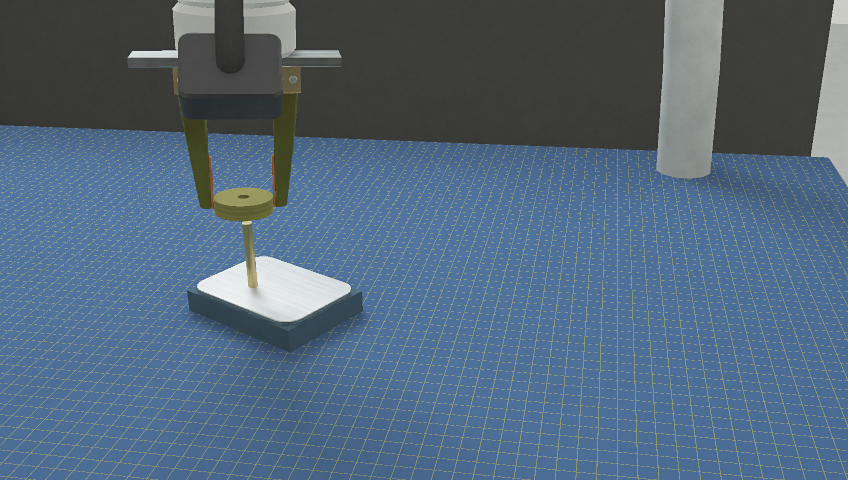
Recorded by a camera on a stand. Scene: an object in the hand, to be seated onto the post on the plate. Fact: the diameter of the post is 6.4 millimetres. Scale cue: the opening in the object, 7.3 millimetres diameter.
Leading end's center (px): (244, 211)
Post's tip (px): (246, 222)
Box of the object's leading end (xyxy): [214, 202, 273, 221]
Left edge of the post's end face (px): (241, 223)
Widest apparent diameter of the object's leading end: 59 px
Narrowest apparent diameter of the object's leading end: 19 px
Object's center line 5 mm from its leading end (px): (243, 204)
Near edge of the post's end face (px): (247, 224)
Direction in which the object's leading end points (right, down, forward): [-0.02, 0.93, 0.36]
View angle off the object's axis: 71°
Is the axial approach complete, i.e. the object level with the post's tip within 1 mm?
No
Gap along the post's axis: 10.9 mm
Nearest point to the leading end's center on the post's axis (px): (245, 206)
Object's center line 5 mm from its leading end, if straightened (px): (243, 204)
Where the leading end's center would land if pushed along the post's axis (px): (245, 227)
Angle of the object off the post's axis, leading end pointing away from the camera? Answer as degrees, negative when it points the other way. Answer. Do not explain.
-1
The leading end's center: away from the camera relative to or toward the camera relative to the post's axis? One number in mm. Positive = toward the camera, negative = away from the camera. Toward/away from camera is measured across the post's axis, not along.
8.1
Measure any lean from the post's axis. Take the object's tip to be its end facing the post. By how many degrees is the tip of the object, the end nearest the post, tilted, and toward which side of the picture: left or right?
3° to the left
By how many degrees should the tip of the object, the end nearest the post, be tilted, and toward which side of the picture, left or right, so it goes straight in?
3° to the right
